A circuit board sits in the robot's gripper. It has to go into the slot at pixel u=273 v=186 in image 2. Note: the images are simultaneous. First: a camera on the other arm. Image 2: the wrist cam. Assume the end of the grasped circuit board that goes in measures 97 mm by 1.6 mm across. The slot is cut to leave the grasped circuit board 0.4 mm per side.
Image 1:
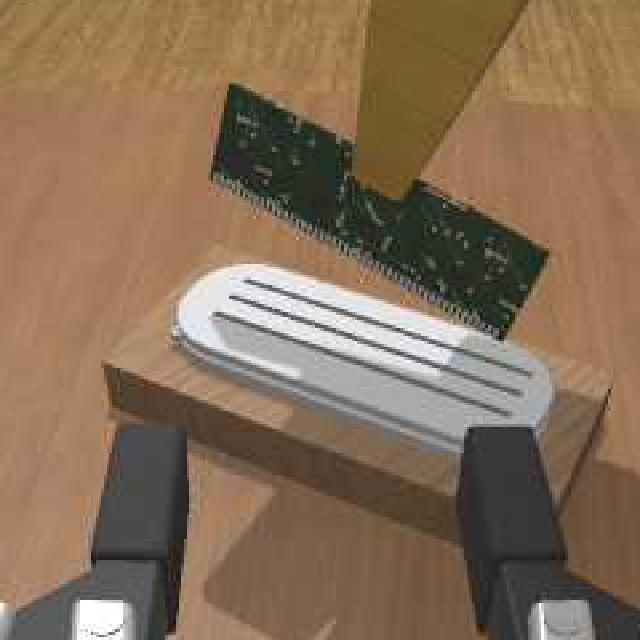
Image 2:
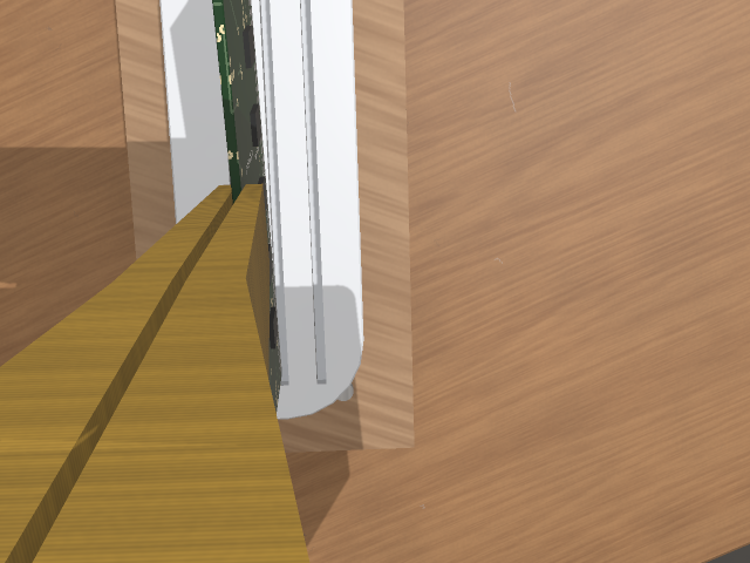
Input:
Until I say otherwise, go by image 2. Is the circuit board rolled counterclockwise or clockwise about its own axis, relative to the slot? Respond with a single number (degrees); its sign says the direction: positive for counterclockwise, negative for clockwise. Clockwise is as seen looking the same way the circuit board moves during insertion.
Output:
0
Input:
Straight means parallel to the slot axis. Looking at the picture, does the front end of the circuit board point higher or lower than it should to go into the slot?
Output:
higher
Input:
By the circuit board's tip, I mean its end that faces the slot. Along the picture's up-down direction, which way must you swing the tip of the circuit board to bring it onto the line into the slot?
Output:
Downward
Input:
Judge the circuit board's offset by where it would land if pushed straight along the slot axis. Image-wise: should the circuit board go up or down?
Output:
Down
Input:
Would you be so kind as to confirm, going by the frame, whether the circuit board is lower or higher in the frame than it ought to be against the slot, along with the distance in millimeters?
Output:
Higher, 6 mm
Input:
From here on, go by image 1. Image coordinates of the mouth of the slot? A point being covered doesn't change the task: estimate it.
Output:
x=368, y=342
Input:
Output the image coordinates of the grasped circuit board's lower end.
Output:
x=352, y=257
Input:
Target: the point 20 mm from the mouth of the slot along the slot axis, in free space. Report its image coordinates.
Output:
x=370, y=290
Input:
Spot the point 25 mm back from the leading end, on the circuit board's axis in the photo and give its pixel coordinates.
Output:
x=375, y=192
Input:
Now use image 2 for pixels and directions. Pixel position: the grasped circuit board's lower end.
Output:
x=261, y=167
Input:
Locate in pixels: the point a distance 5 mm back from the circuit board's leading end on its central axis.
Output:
x=258, y=175
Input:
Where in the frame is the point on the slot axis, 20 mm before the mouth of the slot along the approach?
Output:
x=265, y=192
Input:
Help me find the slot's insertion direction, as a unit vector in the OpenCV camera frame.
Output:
[-0.03, -0.18, 0.98]
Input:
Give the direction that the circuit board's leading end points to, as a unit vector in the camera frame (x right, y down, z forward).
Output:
[-0.02, -0.44, 0.90]
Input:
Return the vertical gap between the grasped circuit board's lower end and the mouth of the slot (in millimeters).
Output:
30 mm
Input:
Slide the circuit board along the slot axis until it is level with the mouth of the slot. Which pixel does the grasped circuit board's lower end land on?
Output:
x=273, y=160
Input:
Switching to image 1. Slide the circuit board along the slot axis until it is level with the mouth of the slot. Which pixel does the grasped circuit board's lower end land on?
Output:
x=351, y=336
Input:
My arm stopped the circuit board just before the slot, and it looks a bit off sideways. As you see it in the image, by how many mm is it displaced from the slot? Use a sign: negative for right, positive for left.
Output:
+5 mm
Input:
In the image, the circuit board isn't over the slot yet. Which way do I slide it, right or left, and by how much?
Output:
Right, 5 mm
